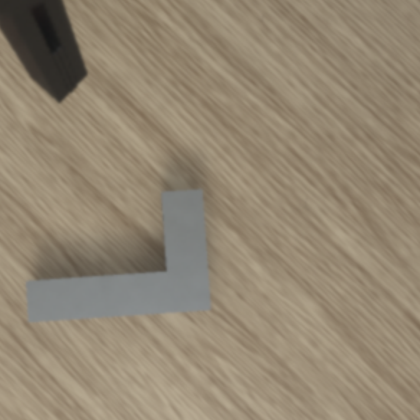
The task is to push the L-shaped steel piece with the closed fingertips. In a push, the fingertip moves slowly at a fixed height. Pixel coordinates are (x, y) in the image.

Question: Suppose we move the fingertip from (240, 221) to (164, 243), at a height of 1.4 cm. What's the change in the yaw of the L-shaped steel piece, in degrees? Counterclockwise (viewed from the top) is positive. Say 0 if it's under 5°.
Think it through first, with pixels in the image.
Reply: In the image, it goes mostly left.
The center of mass is at (139, 275).
The push's line passes above the center of mass.
Pushing left, above the center of mass, turns it counterclockwise.
Answer: 11
